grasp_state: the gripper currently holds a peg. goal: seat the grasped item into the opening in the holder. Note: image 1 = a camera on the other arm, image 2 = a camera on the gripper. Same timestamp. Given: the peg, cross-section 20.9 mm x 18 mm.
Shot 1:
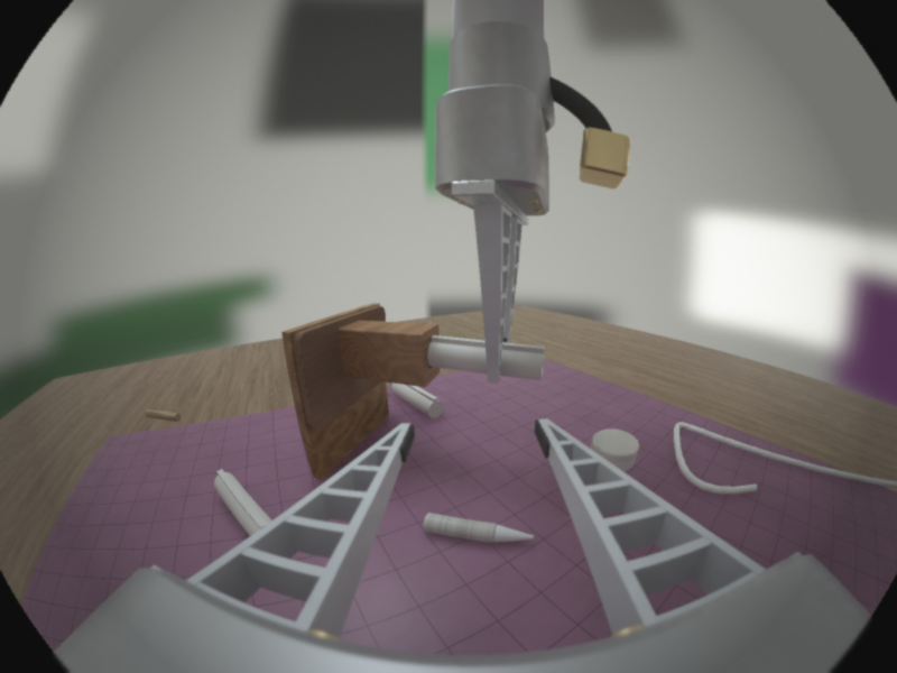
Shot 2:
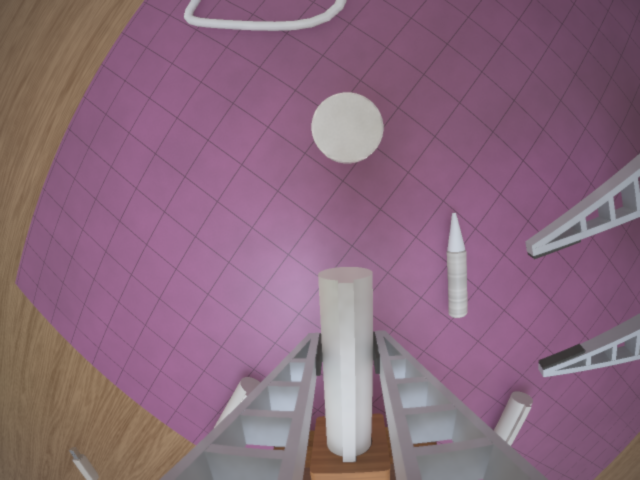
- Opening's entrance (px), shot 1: [431, 354]
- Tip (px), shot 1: [432, 353]
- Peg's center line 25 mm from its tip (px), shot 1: [468, 357]
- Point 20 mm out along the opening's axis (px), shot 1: [460, 357]
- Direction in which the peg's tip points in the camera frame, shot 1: [-0.94, -0.10, 0.33]
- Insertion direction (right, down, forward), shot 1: [-0.95, -0.06, 0.30]
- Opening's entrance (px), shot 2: [349, 441]
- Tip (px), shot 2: [349, 442]
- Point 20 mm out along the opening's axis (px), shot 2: [347, 405]
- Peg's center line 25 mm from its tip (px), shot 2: [348, 394]
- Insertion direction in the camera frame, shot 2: [0.08, 0.98, 0.17]
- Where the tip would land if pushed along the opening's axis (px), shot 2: [349, 443]
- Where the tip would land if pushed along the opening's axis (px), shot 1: [432, 353]
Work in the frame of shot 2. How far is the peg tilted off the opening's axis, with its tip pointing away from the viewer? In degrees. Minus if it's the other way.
-1
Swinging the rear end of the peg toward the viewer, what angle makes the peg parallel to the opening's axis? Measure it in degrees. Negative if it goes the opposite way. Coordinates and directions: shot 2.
1
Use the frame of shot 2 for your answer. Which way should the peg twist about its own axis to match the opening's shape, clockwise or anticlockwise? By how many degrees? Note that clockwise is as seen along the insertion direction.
0°
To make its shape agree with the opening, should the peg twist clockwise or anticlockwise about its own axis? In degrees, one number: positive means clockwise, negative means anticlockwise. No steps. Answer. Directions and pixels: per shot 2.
0
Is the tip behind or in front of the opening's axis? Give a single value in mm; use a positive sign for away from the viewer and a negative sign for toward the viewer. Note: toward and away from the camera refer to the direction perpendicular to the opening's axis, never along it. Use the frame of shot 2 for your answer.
-0.9
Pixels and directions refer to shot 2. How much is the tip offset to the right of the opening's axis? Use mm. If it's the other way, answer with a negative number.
-0.4
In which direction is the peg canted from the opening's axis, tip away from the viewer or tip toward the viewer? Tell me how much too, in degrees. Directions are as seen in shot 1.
1° away
